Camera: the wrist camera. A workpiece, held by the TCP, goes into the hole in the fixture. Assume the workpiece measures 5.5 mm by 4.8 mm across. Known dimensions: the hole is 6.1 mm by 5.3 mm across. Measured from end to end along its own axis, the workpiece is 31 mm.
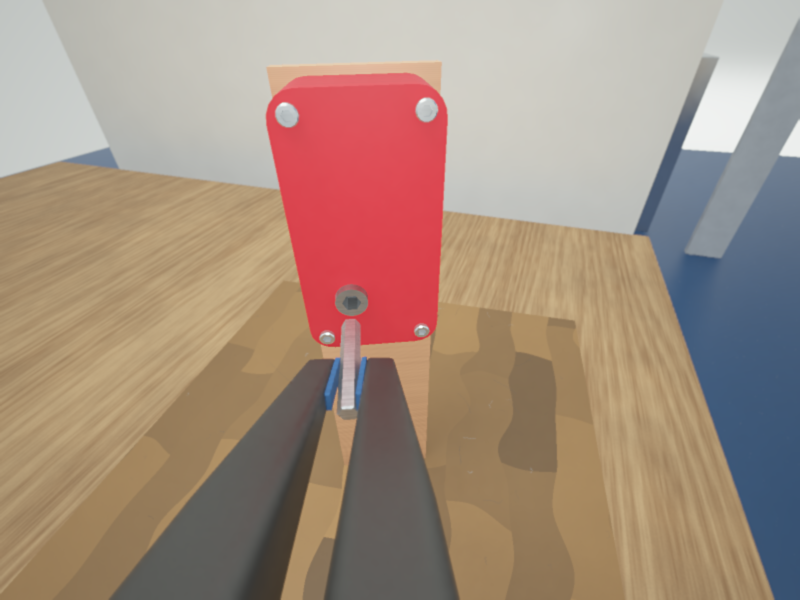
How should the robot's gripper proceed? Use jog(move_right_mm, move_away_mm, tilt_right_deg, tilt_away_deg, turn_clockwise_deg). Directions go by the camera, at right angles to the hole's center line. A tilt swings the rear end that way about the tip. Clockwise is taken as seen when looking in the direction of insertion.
jog(0.0, 0.0, 0, 0, 0)
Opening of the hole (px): [351, 303]
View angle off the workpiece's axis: 40°
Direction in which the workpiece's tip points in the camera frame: [-0.08, -0.59, 0.80]
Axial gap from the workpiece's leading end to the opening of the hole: 10.6 mm
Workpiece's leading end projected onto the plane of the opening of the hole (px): [351, 303]
